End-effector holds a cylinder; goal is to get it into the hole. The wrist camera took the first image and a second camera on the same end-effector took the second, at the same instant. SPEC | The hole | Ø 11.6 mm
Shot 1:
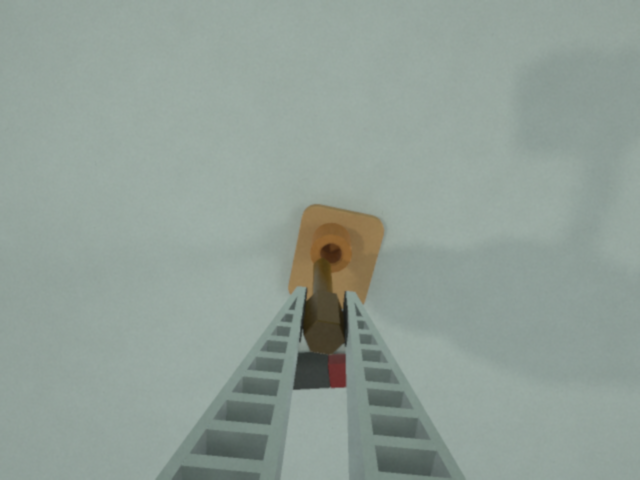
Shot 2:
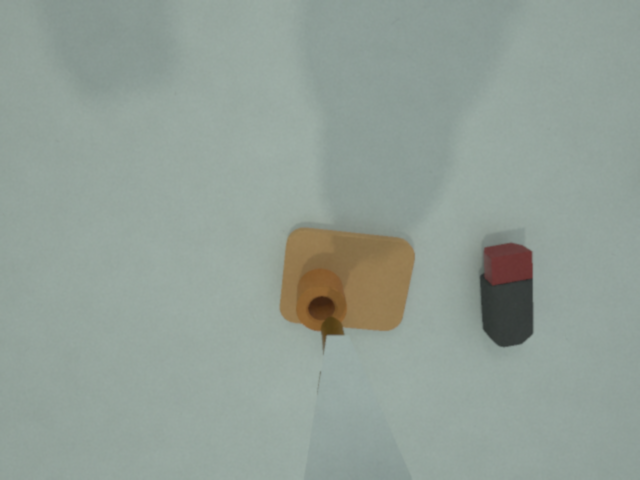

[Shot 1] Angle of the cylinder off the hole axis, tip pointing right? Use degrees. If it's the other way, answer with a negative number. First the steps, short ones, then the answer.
Tip at (321, 262)
50 mm back along its center line: (323, 315)
If it were straight, that would be at (317, 313)
The difference has a component of 6.2 px right
At about 2.46 px/mm, that's 6.2 / 2.46 = 2.5 mm
Its rear end leans asin(2.5 / 50) = 3° that way, so its tip points left
Answer: -3
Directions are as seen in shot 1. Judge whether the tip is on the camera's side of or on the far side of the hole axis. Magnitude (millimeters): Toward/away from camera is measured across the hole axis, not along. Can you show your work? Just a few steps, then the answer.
Shot 1: tip at (321, 262), hole at (330, 254)
Shot 2: tip at (330, 322), hole at (321, 309)
Let g be the gap along the axis, d the offset away from shot 1's camera, and s the offset to the right in shot 1
s ≈ -4.6 mm
In shot 1 it looks 4.4 mm out along the axis: 0.4 g + 0.92 d + 0.03 s = 4.4
In shot 2 it looks 5.7 mm out along the axis: 0.47 g + 0.04 d - 0.88 s = 5.7
Solving: g = 3.2 mm, d = 3.5 mm
Answer: 3.5 mm to the far side
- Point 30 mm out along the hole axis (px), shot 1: (330, 280)
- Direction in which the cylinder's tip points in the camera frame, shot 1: [-0.02, -0.36, 0.93]
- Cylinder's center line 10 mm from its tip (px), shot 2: (332, 333)
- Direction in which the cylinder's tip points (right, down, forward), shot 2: [-0.05, -0.25, 0.97]
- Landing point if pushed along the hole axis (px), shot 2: (330, 318)
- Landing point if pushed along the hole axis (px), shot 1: (321, 260)
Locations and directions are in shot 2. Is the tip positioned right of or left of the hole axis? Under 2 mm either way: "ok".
Right
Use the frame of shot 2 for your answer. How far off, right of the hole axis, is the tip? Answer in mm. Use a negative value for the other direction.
+3.3
